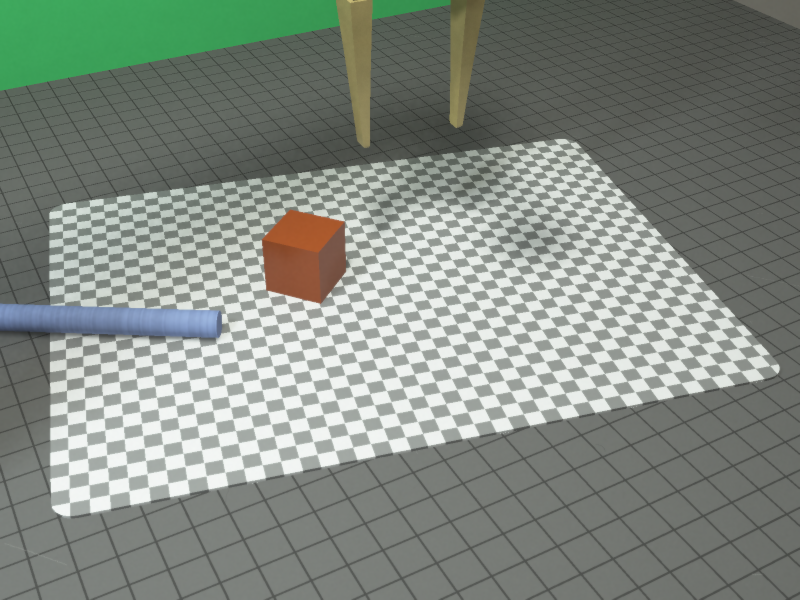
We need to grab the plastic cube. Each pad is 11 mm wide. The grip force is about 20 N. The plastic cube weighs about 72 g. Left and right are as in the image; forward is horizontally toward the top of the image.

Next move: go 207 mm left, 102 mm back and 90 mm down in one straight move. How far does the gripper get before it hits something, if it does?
About 141 mm
